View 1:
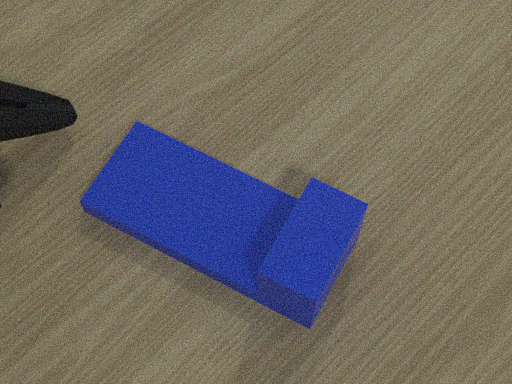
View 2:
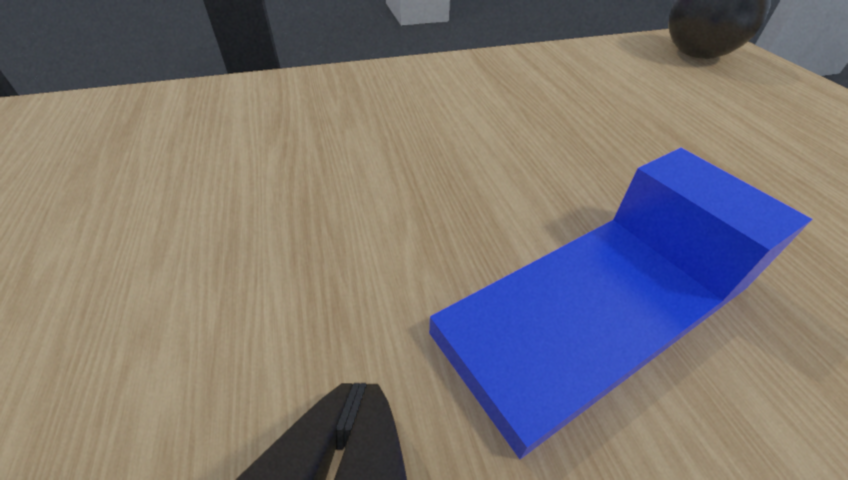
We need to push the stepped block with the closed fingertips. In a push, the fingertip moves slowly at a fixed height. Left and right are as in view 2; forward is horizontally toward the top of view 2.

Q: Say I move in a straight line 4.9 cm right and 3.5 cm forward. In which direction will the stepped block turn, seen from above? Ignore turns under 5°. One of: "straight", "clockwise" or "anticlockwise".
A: clockwise

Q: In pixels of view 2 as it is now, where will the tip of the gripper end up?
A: (510, 294)

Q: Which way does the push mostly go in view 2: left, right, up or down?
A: right

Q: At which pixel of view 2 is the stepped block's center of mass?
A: (636, 271)

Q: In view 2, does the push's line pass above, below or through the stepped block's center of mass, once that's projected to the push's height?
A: Above it
